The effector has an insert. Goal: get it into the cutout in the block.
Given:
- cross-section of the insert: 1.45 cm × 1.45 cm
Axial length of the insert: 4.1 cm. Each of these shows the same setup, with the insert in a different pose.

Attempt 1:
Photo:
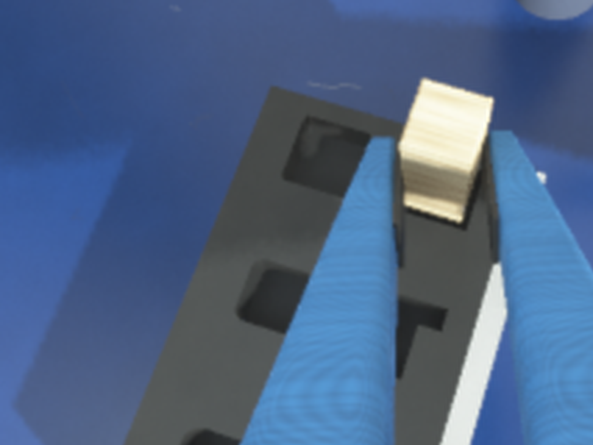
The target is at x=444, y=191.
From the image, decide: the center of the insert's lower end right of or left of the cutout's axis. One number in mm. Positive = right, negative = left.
-1

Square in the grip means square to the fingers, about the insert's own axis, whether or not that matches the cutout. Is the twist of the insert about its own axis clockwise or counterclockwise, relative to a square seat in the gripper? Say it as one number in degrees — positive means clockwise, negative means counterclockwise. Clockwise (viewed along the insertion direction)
20

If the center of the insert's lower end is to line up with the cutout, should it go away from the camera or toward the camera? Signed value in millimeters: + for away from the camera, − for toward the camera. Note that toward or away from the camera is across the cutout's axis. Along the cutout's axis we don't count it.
0

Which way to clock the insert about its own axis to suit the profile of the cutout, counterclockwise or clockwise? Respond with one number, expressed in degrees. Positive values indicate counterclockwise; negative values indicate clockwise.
0

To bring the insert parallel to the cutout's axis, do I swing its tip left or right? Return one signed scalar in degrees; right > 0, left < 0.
0
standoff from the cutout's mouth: 5 mm

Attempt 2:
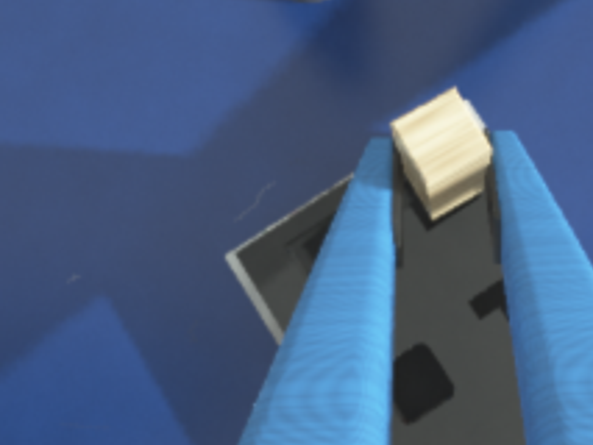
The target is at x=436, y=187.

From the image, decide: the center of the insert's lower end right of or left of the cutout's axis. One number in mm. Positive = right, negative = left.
2

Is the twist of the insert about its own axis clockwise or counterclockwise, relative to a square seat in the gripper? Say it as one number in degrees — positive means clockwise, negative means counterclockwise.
-27

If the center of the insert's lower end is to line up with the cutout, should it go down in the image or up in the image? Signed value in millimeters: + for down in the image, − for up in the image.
1

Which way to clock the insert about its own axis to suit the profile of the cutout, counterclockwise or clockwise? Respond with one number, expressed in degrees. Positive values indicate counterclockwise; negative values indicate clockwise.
3

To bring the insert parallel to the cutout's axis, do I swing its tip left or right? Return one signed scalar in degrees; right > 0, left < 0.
0

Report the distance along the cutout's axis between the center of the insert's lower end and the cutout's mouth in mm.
Unclear from nearly end-on: about 0 to 15 mm. A look from the side would help.

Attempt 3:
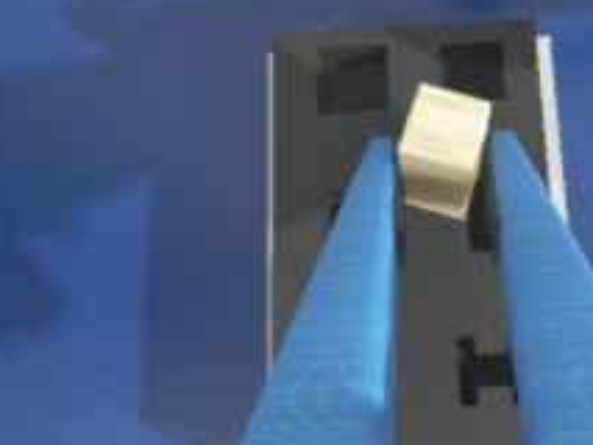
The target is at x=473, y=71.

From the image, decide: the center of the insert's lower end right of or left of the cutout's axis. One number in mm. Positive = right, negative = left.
-7

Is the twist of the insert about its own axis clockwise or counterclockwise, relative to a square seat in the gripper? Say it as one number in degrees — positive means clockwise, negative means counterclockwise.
20

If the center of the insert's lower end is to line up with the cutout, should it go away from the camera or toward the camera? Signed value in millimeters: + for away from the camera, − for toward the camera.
31

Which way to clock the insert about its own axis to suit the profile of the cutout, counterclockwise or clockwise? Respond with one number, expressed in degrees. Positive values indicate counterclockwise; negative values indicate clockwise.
20

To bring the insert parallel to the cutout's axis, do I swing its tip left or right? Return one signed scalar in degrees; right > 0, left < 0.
1
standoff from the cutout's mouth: 2 mm

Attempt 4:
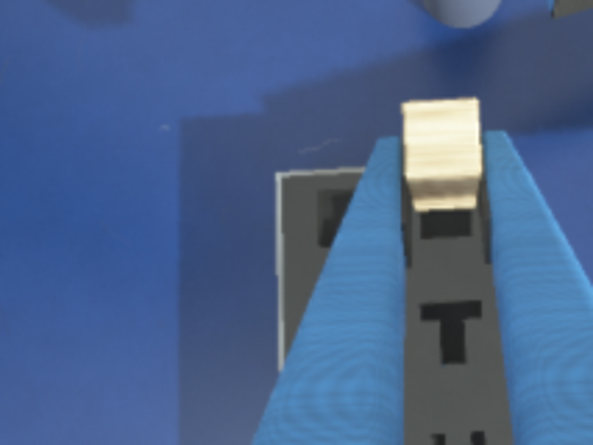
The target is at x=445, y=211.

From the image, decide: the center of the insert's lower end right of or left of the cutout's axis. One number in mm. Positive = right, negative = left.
0

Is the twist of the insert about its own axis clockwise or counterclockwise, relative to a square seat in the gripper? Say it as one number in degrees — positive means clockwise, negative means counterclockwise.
0

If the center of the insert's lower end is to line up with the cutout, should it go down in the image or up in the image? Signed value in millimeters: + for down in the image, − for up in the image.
-1

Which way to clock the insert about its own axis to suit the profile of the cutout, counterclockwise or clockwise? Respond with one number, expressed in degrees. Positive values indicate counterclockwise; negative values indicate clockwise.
0

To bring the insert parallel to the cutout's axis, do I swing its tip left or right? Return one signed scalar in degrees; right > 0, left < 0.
0

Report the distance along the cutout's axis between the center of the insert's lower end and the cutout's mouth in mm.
Unclear from nearly end-on: about 37 to 62 mm. A look from the side would help.

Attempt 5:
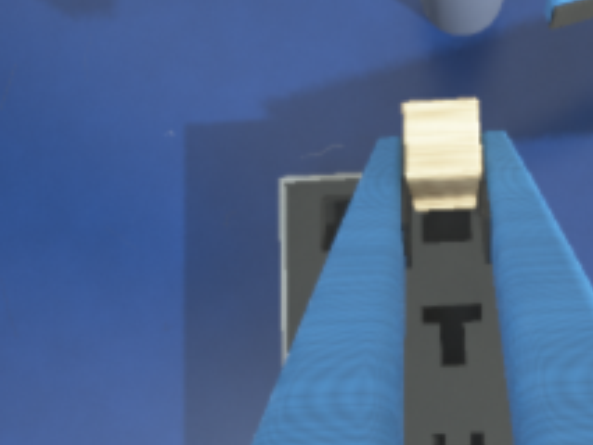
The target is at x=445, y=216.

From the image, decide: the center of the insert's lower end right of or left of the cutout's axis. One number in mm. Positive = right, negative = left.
0

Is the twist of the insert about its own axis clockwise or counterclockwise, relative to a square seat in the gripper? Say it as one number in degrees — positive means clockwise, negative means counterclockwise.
0

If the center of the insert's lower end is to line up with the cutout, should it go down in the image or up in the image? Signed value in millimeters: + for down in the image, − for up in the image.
0

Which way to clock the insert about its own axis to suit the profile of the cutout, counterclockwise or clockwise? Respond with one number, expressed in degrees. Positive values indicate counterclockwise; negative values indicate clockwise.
0

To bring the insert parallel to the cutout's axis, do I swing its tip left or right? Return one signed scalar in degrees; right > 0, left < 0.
0

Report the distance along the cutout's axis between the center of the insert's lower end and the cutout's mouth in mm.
Unclear from nearly end-on: about 42 to 67 mm. A look from the side would help.

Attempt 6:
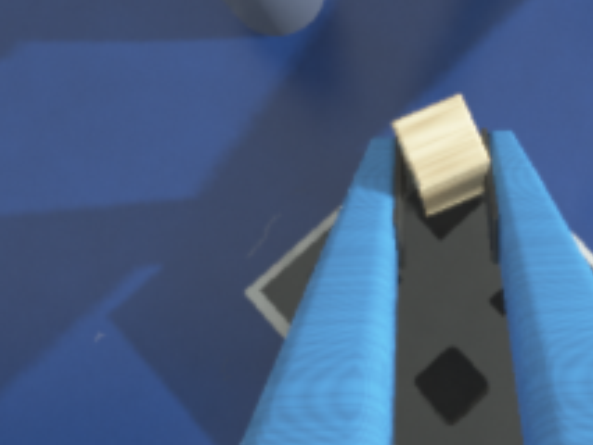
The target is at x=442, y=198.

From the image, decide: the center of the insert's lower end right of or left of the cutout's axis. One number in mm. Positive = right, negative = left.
0

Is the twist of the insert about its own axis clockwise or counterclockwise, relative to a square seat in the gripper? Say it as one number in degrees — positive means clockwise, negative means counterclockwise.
-20

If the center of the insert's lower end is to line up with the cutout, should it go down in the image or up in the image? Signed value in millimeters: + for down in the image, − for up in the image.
3

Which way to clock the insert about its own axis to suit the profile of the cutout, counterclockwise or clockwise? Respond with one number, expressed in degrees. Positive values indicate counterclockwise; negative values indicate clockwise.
20

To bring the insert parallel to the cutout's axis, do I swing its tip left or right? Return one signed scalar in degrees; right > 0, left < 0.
-1

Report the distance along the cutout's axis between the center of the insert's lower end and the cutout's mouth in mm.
Unclear from nearly end-on: about 3 to 24 mm. A look from the side would help.

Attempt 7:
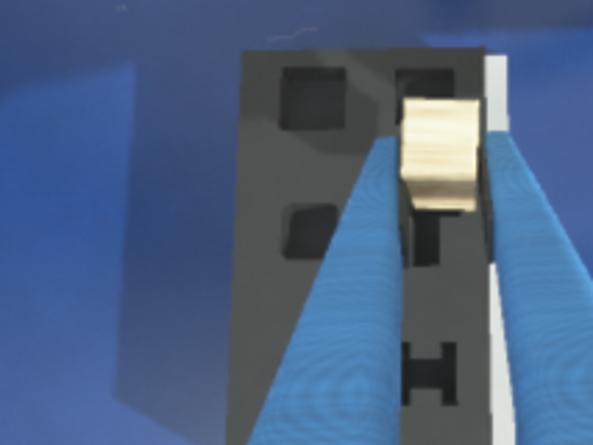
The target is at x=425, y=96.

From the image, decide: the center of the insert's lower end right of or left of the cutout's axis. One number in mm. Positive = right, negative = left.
6

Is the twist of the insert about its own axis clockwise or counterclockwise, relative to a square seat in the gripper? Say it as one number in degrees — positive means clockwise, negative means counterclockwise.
6

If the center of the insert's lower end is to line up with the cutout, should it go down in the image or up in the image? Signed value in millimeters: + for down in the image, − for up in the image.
-28

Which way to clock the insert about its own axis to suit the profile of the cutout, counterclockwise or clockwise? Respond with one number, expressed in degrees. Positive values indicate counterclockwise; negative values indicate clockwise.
3

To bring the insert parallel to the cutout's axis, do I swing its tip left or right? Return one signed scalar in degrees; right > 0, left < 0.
-1
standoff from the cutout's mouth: 19 mm

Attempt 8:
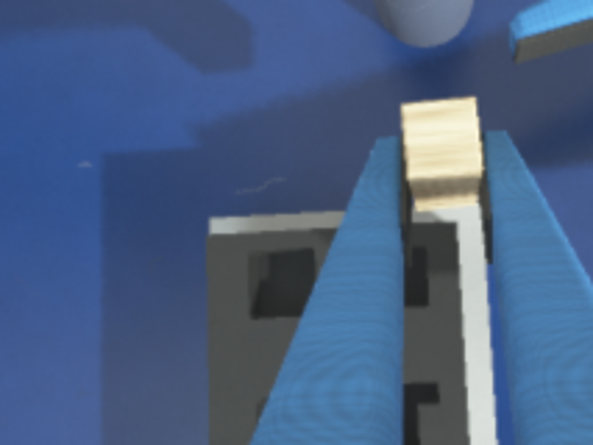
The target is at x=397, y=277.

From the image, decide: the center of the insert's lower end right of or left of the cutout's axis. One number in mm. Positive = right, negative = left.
13

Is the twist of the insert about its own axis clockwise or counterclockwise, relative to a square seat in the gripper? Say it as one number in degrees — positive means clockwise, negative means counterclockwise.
-3

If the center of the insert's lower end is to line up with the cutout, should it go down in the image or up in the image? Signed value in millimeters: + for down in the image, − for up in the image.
23

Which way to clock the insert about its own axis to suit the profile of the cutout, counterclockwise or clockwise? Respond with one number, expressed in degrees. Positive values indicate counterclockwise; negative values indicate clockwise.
-3

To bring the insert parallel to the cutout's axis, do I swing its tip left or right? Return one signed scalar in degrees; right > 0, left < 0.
1

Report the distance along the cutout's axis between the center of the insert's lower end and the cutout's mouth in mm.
Unclear from nearly end-on: about 7 to 28 mm. A look from the side would help.
